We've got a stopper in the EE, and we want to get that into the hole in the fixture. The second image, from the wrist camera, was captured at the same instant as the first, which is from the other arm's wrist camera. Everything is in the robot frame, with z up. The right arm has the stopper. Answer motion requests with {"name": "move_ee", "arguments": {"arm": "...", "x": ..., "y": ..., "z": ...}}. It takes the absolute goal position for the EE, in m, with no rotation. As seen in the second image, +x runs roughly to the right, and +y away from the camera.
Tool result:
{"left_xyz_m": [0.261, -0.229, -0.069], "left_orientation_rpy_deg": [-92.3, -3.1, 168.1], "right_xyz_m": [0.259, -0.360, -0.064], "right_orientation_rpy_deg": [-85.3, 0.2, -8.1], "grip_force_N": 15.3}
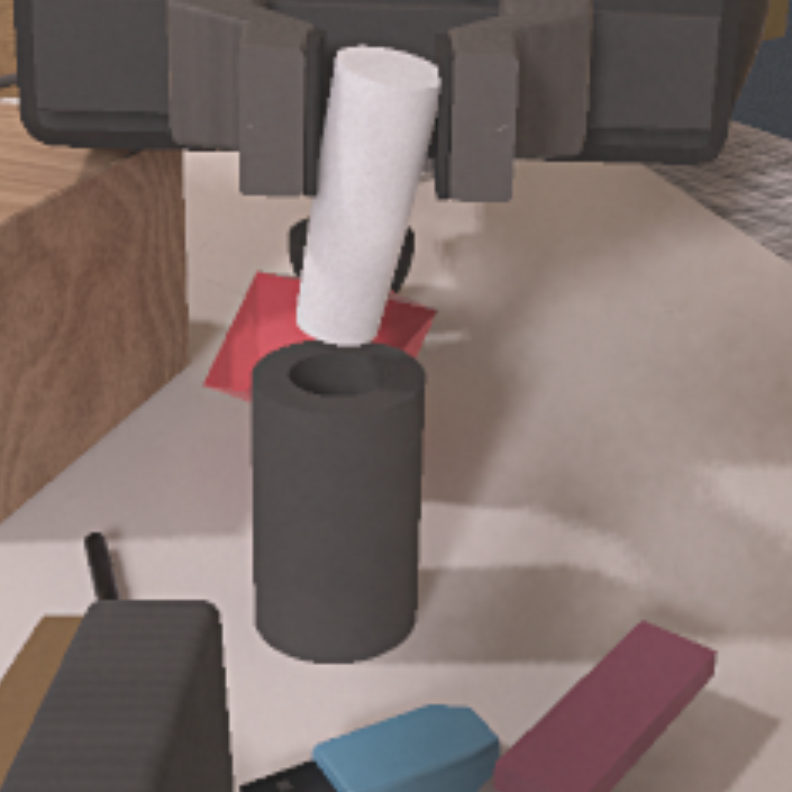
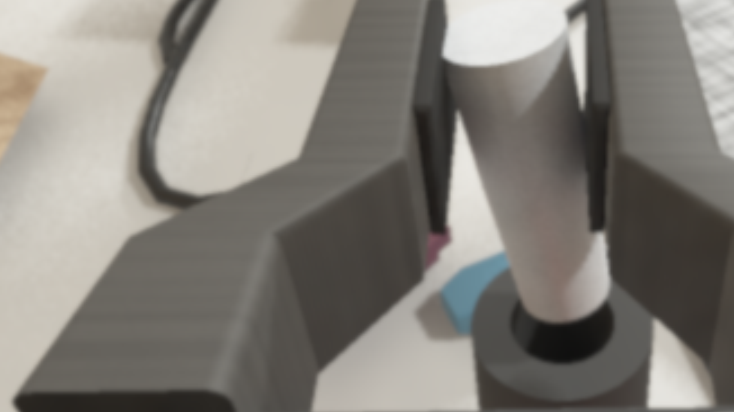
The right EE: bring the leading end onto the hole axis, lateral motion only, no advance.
{"name": "move_ee", "arguments": {"arm": "right", "x": 0.259, "y": -0.359, "z": -0.064}}
